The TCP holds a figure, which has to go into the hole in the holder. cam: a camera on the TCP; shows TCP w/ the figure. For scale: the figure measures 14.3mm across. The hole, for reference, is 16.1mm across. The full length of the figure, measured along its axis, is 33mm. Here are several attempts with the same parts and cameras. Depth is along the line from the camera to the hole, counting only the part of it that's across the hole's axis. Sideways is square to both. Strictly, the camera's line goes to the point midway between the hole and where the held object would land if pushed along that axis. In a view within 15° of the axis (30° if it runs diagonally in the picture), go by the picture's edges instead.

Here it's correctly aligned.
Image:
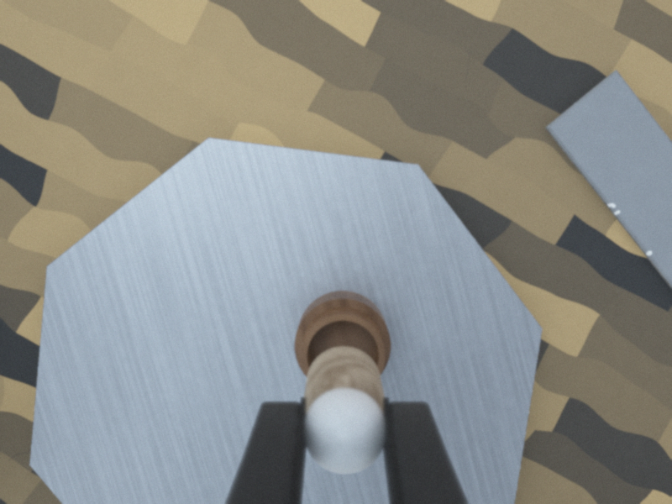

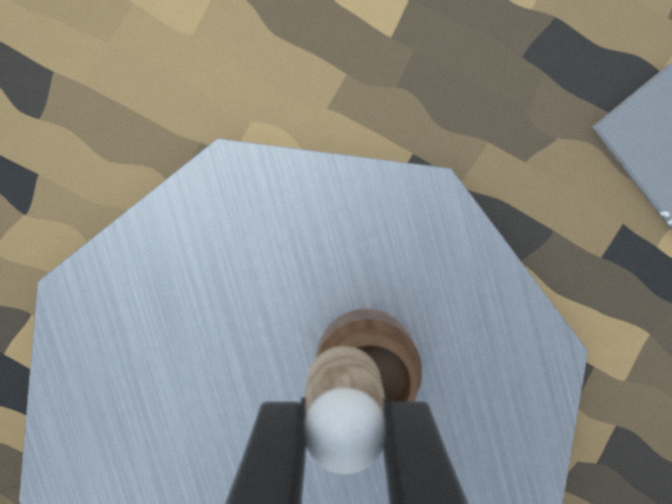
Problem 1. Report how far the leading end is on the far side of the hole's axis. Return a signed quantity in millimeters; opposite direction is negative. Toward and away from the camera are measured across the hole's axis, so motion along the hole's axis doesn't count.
-2.0
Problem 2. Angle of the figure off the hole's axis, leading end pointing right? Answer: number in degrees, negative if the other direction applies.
0
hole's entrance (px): [370, 385]
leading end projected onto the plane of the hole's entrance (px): [343, 377]

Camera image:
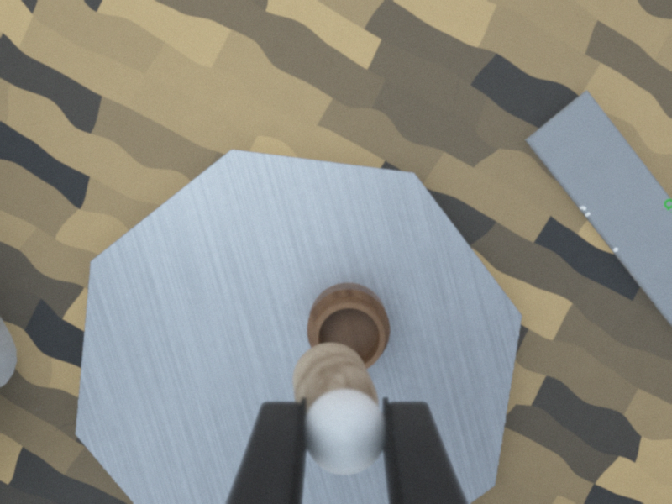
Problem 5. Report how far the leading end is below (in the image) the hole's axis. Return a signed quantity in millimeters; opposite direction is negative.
-3.2
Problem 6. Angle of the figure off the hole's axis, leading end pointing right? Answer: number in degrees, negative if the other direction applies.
-6
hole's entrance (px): [349, 338]
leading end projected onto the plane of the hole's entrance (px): [331, 326]

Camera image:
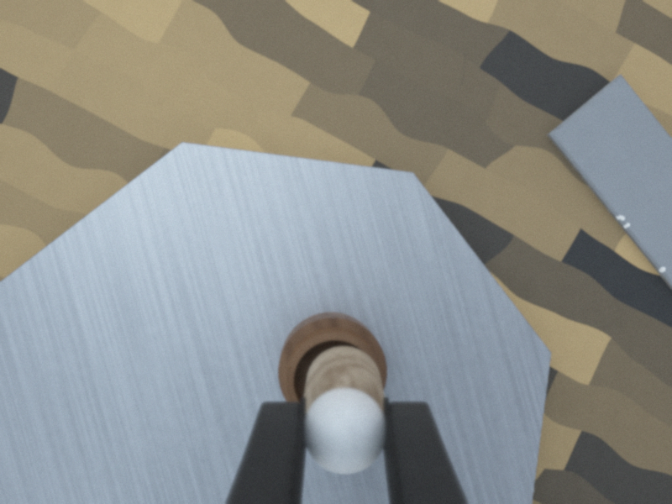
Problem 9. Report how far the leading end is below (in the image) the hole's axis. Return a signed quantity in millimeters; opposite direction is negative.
-0.1
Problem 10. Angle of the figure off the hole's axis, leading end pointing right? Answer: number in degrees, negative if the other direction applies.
3
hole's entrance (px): [334, 381]
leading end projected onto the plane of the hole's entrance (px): [343, 380]

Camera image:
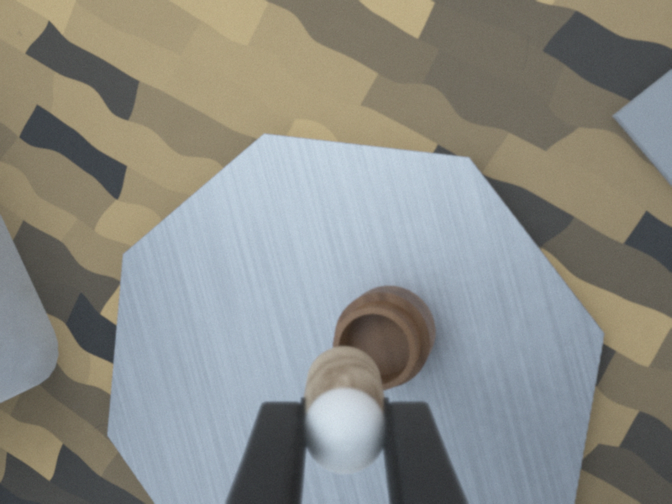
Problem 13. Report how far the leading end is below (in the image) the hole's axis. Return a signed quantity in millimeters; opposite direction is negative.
1.7
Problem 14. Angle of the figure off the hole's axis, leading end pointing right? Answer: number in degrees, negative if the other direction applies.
-14
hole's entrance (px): [373, 349]
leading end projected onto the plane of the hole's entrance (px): [365, 356]

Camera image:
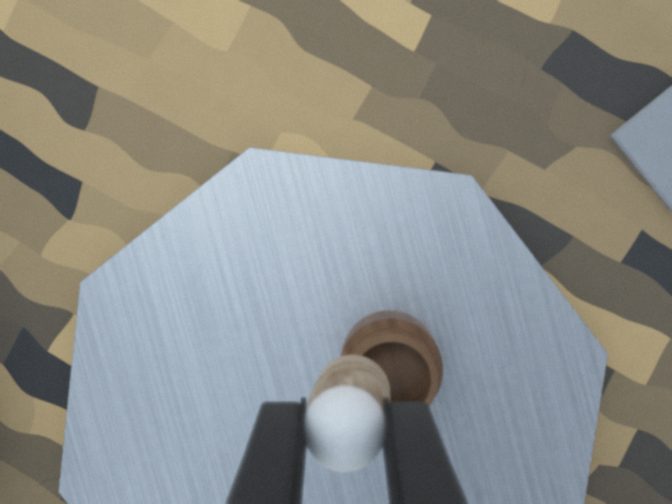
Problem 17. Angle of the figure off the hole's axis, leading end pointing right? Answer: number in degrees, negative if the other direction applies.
1
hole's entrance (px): [392, 380]
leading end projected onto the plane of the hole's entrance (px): [354, 380]

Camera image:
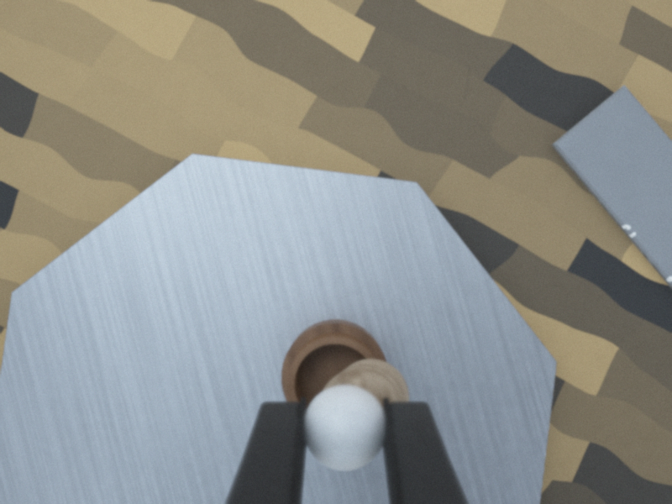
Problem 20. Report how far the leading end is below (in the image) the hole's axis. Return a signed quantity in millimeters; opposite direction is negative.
1.6
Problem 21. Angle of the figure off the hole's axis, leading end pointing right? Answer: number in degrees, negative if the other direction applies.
12
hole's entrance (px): [334, 384]
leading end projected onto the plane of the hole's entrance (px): [371, 392]

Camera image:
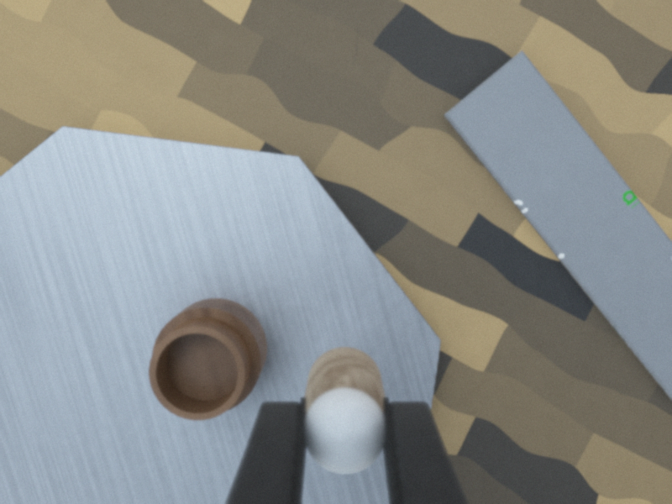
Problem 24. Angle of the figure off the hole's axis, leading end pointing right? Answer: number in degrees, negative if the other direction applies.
0
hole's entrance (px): [196, 373]
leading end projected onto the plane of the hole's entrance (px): [344, 380]
